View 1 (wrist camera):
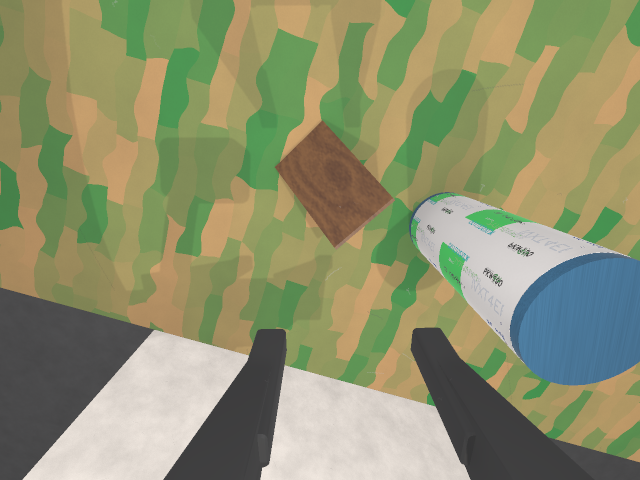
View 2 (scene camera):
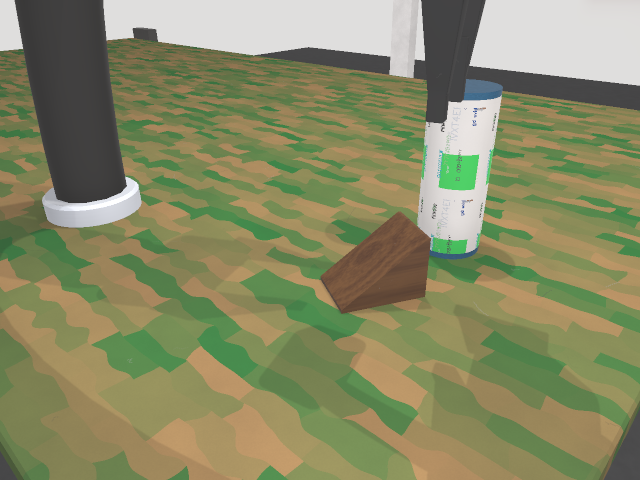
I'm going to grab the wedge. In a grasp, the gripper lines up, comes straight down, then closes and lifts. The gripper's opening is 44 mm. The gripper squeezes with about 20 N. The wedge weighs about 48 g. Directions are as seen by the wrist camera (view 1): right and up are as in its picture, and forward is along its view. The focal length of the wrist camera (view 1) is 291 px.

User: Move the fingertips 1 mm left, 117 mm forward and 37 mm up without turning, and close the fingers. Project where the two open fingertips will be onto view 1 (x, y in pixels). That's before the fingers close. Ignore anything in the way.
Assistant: [303, 238] and [361, 237]

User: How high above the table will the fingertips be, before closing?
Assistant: 14 mm

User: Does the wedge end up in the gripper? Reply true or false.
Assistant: false

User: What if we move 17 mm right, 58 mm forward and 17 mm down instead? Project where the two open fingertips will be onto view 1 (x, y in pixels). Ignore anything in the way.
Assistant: [329, 335] and [409, 334]

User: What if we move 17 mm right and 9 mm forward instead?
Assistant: [333, 332] and [448, 331]

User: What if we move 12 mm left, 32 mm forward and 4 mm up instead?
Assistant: [268, 309] and [363, 308]

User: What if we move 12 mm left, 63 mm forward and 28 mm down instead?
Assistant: [278, 351] and [355, 351]

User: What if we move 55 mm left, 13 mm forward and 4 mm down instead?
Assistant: [152, 338] and [263, 337]

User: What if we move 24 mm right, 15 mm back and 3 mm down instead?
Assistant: [359, 367] and [505, 366]

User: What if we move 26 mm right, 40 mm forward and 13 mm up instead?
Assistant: [348, 286] and [437, 285]

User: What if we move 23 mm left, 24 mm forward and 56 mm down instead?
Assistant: [238, 450] and [339, 449]
